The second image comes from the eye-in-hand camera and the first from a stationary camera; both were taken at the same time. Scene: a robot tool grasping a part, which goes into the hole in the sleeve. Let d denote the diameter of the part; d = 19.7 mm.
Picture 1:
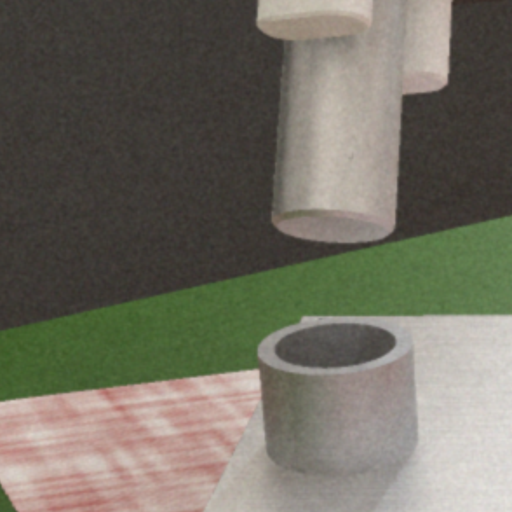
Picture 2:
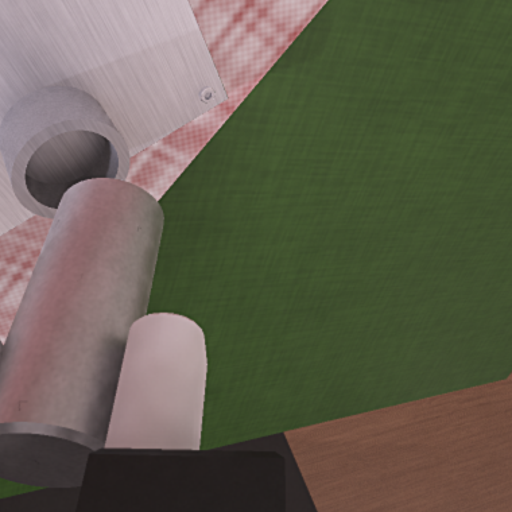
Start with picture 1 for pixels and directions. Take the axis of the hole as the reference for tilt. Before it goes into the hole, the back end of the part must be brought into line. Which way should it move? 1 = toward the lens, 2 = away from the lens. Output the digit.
1
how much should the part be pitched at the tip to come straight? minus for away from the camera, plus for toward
-31°
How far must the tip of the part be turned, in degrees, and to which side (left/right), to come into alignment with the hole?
8 degrees, right
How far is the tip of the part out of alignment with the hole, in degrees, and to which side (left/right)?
8 degrees, left
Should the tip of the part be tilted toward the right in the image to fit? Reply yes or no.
yes
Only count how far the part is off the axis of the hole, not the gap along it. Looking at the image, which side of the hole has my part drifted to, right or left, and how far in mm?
Right, 1.0 mm
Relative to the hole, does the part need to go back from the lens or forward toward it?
Back from the lens, 3.8 mm.
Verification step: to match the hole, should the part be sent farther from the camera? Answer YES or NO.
YES
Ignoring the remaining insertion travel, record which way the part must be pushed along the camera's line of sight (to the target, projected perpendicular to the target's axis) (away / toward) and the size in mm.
Away, 3.8 mm
